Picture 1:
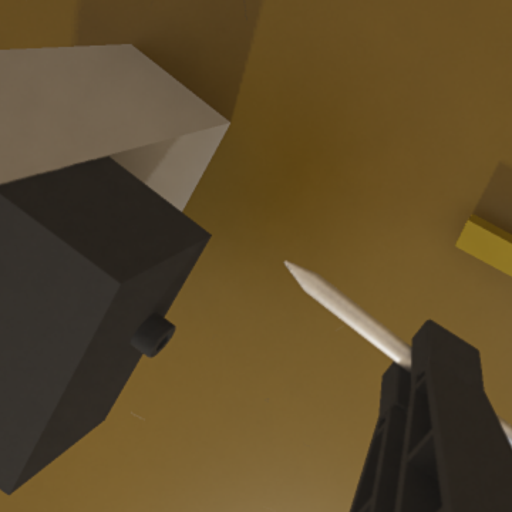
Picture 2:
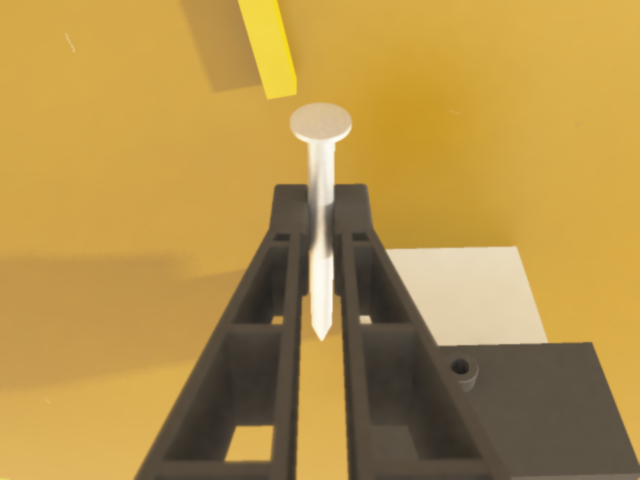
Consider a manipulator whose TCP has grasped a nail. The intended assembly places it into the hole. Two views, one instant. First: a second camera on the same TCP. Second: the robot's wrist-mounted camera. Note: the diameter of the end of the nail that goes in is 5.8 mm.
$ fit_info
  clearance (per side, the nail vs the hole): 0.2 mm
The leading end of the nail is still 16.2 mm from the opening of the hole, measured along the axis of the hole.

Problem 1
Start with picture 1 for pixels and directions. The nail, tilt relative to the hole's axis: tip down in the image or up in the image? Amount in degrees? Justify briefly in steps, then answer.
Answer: Tip at x=285, y=261
50 mm back along its center line: x=435, y=379
If it were straight, that would be at x=435, y=377
The difference has a component of 1.4 px down in the image
At about 3.72 px/mm, that's 1.4 / 3.72 = 0.4 mm
Its rear end leans asin(0.4 / 50) = 0° that way
Answer: 0 degrees
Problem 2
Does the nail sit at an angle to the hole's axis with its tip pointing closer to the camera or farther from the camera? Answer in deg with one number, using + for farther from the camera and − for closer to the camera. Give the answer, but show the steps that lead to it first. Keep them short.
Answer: If it were straight, the nail would be seen about 82° from end-on
It's seen about 81° from end-on
Its rear end leans 82 - 81 = 1° closer to the camera, so its tip points farther from the camera
Answer: 1
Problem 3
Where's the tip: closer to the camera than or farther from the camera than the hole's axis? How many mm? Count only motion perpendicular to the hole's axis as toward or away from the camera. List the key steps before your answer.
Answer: Picture 1: tip at x=285, y=261, hole at x=163, y=342
Picture 2: tip at x=321, y=339, hole at x=459, y=366
Let g be the gap along the axis, d the offset away from picture 1's camera, and s the offset downward in picture 1
s ≈ -37.5 mm
In picture 1 it looks 10.8 mm out along the axis: 0.98 g + 0.19 d + 0.02 s = 10.8
In picture 2 it looks -4.8 mm out along the axis: 0.56 g + 0.82 d - 0.12 s = -4.8
Solving: g = 16.1 mm, d = -22.3 mm
Answer: closer, 22.3 mm
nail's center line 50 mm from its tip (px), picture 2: x=321, y=221
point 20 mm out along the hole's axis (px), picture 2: x=470, y=329
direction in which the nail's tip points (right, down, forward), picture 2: [0.00, 0.69, 0.73]
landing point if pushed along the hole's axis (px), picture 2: x=321, y=369
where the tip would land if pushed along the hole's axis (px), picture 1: x=234, y=222
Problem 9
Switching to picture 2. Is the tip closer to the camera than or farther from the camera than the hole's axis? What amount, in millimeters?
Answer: closer, 9.4 mm
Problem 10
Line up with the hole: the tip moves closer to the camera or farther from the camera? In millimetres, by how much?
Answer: farther, 9.4 mm
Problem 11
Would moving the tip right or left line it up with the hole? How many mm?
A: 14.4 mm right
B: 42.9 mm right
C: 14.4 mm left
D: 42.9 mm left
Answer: B
